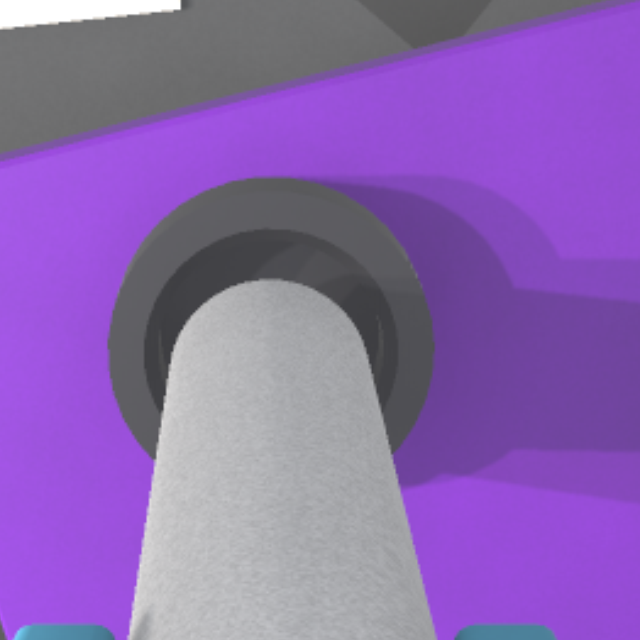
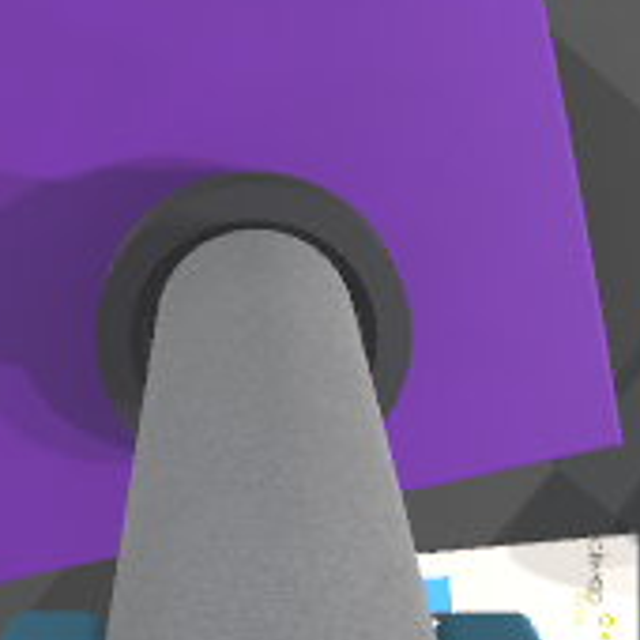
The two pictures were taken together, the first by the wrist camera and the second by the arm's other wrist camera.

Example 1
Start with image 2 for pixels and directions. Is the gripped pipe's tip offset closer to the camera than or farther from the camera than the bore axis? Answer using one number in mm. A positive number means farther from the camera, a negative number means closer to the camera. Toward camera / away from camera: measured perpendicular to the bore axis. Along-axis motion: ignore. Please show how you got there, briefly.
Image 2: leading end at (255, 325), bore at (253, 341)
Image 1: leading end at (269, 378), bore at (271, 356)
Let g be the gap along the axis, d the offset away from image 2's camera, and s the offset to the right in image 2
s ≈ 0.4 mm
In image 2 it looks -2.3 mm out along the axis: 0.28 g + 0.96 d = -2.3
In image 1 it looks 3.1 mm out along the axis: 0.28 g - 0.96 d = 3.1
Solving: g = 1.4 mm, d = -2.8 mm
Final answer: -2.8
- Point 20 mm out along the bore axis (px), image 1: (273, 399)
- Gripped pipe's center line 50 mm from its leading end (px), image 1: (274, 503)
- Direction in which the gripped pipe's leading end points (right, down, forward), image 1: [0.00, -0.41, 0.91]
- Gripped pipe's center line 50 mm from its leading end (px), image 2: (261, 445)
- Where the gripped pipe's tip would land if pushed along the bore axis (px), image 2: (255, 322)
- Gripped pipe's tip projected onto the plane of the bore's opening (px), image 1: (269, 375)
